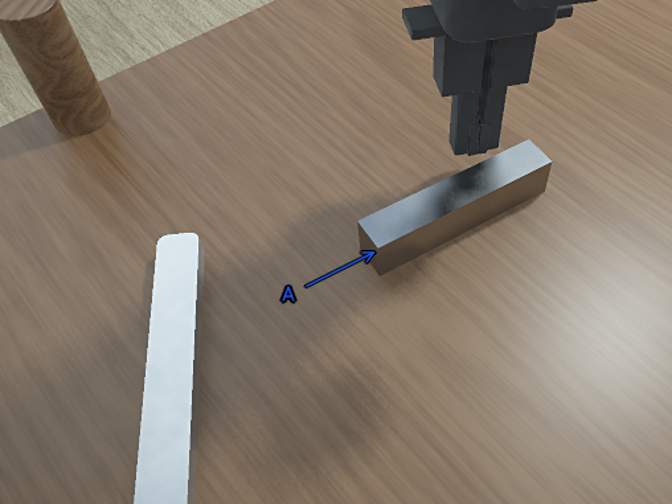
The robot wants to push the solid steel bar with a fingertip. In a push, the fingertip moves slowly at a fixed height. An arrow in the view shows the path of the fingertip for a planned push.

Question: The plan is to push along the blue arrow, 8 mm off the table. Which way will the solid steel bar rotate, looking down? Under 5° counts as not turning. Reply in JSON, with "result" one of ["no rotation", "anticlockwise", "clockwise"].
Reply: {"result": "no rotation"}
